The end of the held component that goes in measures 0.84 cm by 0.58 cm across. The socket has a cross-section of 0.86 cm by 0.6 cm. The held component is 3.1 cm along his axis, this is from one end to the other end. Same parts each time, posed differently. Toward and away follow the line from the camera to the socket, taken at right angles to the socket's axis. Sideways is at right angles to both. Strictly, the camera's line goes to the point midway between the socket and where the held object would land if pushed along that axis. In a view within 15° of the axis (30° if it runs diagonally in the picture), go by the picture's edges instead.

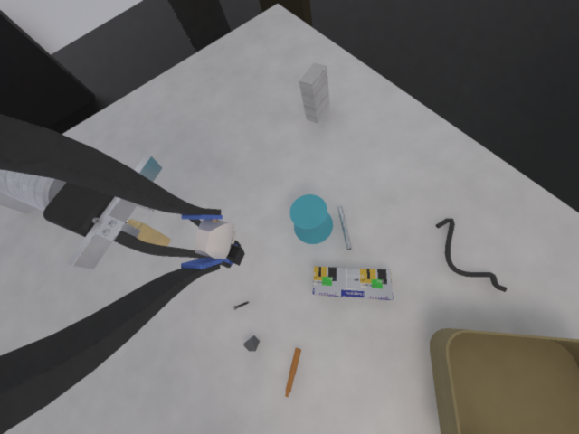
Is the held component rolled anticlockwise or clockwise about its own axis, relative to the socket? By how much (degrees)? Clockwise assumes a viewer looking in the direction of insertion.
anticlockwise, 7.4°
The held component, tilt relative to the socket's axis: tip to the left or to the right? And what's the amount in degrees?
right, 20.8°
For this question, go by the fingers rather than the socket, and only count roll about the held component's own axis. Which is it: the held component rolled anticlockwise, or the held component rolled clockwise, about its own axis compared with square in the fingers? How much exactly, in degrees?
clockwise, 12.1°
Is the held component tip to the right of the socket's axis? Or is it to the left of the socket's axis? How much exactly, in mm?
right, 2 mm
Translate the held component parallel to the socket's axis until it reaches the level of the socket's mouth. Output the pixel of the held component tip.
(236,244)
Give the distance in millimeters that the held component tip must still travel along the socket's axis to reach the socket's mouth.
Can't tell exactly from nearly end-on: about 11 to 31 mm. A side view would help.

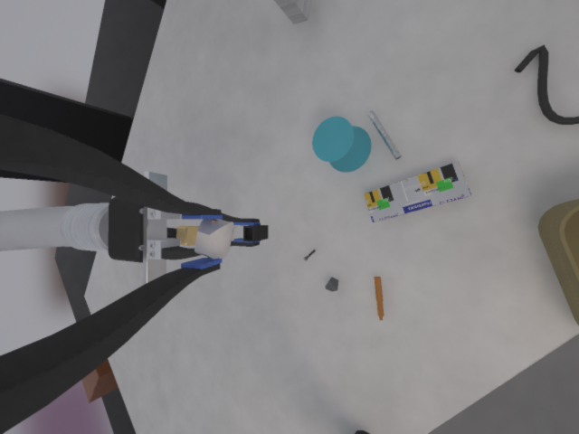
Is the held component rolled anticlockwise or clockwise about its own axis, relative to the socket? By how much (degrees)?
clockwise, 14.8°
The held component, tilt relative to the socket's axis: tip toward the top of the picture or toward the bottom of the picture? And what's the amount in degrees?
up, 7.1°
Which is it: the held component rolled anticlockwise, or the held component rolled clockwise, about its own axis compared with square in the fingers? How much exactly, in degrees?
clockwise, 14.8°
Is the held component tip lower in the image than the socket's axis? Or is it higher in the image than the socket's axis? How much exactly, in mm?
higher, 3 mm
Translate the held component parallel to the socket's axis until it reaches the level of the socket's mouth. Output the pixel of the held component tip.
(244,230)
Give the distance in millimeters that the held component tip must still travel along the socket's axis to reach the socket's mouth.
19 mm

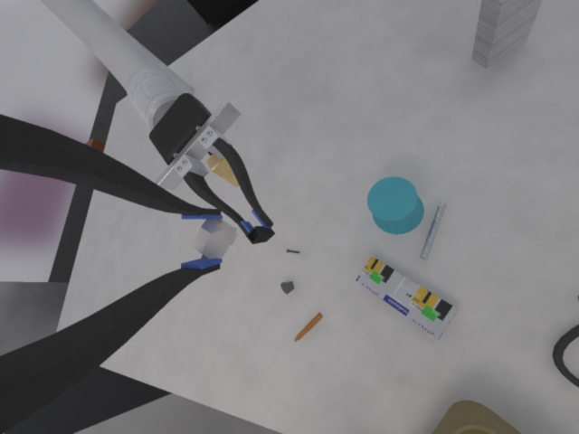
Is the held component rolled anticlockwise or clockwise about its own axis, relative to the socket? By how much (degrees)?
anticlockwise, 19.1°
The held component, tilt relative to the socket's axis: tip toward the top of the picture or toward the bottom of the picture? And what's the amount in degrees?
0.0°
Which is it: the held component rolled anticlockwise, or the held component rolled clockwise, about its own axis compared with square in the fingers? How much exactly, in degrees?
clockwise, 27.6°
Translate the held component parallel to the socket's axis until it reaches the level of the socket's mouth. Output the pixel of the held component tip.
(251,235)
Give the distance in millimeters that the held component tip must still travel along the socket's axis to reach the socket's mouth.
28 mm

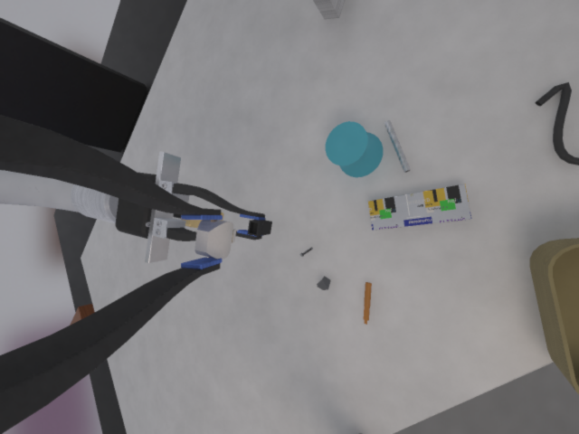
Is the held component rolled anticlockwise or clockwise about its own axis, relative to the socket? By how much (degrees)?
0.0°
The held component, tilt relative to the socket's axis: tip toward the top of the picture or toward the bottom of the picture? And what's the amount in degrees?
up, 2.0°
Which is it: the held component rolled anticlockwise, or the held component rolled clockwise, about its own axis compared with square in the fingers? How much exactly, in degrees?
clockwise, 8.5°
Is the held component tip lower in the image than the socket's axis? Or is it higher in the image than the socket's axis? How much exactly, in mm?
lower, 3 mm
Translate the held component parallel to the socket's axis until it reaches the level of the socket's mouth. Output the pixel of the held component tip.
(249,232)
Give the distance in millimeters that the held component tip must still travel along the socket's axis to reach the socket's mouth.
27 mm

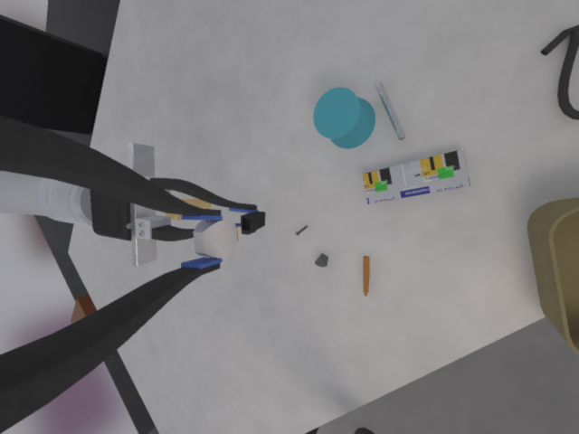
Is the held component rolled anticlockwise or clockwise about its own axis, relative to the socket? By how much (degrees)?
anticlockwise, 7.2°
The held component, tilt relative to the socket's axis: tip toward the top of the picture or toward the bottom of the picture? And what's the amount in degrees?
down, 7.7°
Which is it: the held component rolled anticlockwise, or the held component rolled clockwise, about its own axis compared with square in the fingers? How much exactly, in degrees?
0.0°
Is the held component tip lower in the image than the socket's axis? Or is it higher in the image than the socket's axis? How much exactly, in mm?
lower, 3 mm
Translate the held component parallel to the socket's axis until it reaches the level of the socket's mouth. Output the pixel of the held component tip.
(245,229)
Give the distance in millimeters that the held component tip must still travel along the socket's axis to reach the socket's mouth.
12 mm

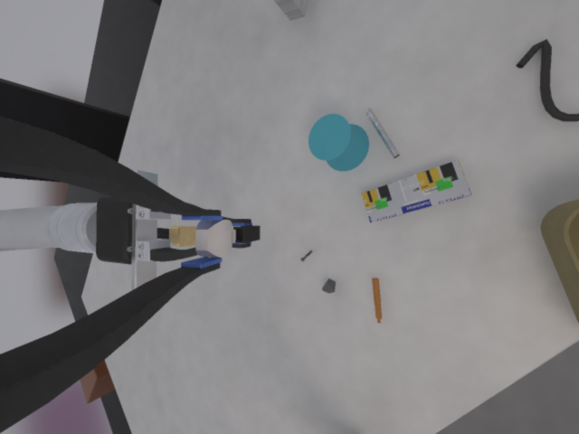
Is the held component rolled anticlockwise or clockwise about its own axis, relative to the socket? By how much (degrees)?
0.0°
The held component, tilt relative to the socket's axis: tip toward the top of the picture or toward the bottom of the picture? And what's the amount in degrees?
0.0°
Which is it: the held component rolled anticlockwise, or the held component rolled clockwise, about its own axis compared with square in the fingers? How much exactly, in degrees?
0.0°
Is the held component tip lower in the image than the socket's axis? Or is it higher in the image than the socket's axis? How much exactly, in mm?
0 mm
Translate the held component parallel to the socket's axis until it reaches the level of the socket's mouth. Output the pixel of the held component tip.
(238,234)
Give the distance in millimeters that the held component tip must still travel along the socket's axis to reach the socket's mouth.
10 mm

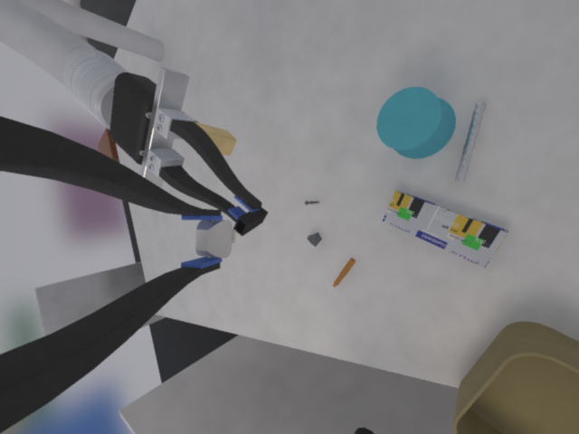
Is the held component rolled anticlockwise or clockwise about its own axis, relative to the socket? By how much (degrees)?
anticlockwise, 34.7°
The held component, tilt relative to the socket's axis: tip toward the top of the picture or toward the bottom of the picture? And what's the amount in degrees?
down, 12.2°
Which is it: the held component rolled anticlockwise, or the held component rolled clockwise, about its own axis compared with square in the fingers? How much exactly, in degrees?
clockwise, 1.9°
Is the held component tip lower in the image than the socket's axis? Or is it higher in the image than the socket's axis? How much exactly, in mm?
lower, 2 mm
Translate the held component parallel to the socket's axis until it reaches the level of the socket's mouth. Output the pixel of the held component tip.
(240,230)
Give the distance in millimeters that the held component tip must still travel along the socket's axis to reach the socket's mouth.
10 mm

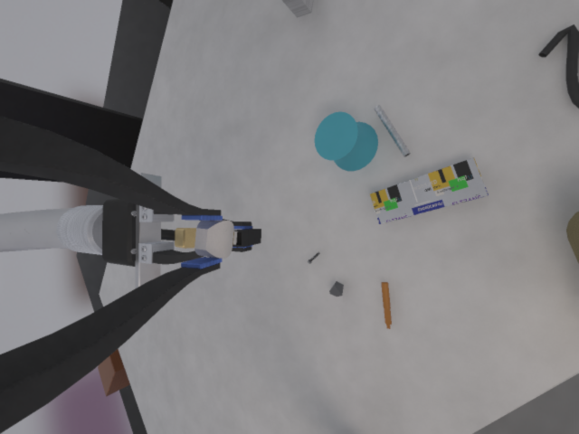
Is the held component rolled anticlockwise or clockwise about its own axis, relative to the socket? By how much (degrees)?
clockwise, 3.2°
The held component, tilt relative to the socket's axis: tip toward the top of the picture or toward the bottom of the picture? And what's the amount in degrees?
down, 2.9°
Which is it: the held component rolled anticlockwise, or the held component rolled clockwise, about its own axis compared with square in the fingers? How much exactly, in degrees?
clockwise, 3.2°
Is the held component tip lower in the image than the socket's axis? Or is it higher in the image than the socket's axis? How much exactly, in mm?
higher, 1 mm
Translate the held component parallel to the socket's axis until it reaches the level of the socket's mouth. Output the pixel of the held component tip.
(237,236)
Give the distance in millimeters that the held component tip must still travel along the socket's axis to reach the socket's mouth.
6 mm
